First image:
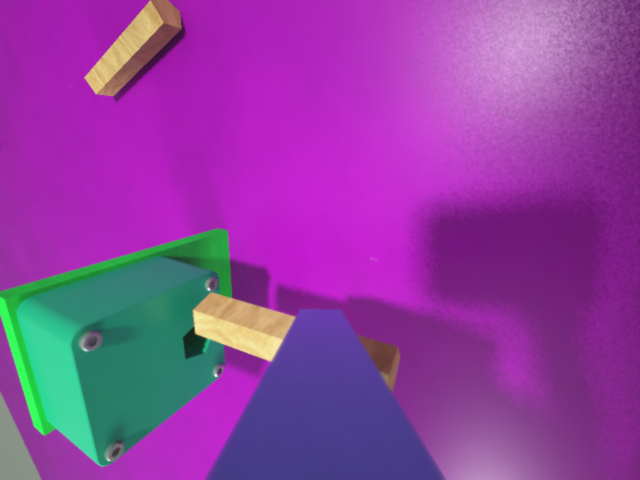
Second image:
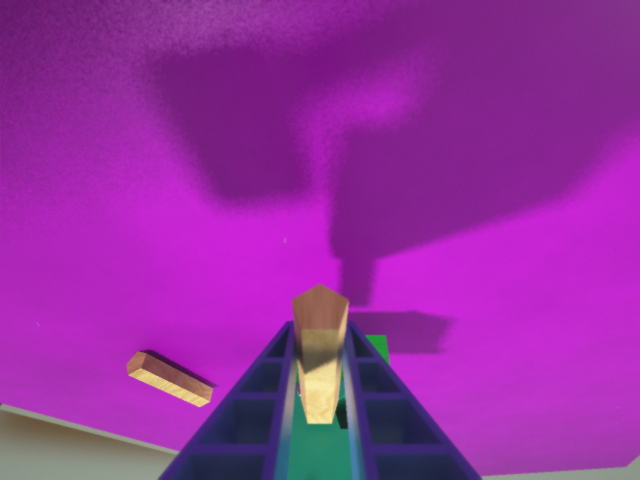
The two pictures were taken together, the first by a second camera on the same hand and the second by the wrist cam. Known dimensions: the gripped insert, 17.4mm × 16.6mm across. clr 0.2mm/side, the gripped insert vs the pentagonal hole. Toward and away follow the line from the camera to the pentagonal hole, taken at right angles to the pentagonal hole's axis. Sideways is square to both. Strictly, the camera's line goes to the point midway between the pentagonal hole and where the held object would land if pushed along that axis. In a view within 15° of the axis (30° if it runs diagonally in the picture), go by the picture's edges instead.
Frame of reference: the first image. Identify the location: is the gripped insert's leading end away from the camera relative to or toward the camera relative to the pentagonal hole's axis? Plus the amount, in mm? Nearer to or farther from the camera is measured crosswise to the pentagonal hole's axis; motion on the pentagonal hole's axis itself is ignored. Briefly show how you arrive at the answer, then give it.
The first image: leading end at [207, 313], pentagonal hole at [198, 339]
The second image: leading end at [319, 406], pentagonal hole at [351, 411]
Let g be the gap along the axis, d the offset away from the first image's camera, and s the offset downward in the first image
s ≈ -11.1 mm
In the first image it looks -1.6 mm out along the axis: 0.75 g + 0.66 d + 0.03 s = -1.6
In the second image it looks -2.3 mm out along the axis: 0.28 g + 0.86 d - 0.42 s = -2.3
Solving: g = 7.6 mm, d = -10.6 mm
Answer: toward, 10.6 mm

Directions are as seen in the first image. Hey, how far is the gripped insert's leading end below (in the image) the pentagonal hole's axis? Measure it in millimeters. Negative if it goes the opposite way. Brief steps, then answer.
Leading end at [207, 313], pentagonal hole at [198, 339]
Gap along the axis ≈ 7.6 mm
Pushed straight in, it lands at [195, 308]
Its miss has a component of 27.1 px up in the image
Scale that way ≈ 2.45 px/mm
Offset = 27.1 / 2.45 = 11.1 mm
Answer: -11.1

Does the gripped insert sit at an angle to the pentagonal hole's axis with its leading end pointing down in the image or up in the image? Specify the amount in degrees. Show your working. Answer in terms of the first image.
Leading end at [207, 313]
50 mm back along its center line: [313, 348]
If it were straight, that would be at [309, 352]
The difference has a component of 5.5 px up in the image
At about 2.97 px/mm, that's 5.5 / 2.97 = 1.9 mm
Its back end leans asin(1.9 / 50) = 2° that way, so its leading end points down in the image
Answer: down, 2°

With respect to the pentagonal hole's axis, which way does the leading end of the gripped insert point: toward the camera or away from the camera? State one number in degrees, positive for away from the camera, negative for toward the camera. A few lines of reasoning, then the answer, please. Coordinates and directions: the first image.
If it were straight, the gripped insert would be seen about 48° from end-on
It's seen about 51° from end-on
Its back end leans 51 - 48 = 3° away from the camera, so its leading end points toward the camera
Answer: -3
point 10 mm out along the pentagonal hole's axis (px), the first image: [214, 346]
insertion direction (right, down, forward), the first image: [-0.87, -0.17, 0.46]
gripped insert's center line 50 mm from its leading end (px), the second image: [319, 354]
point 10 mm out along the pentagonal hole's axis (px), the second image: [352, 404]
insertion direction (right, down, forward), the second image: [0.00, 0.68, 0.73]
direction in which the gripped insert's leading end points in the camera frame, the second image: [0.00, 0.72, 0.69]
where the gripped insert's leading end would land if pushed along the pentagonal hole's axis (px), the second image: [319, 411]
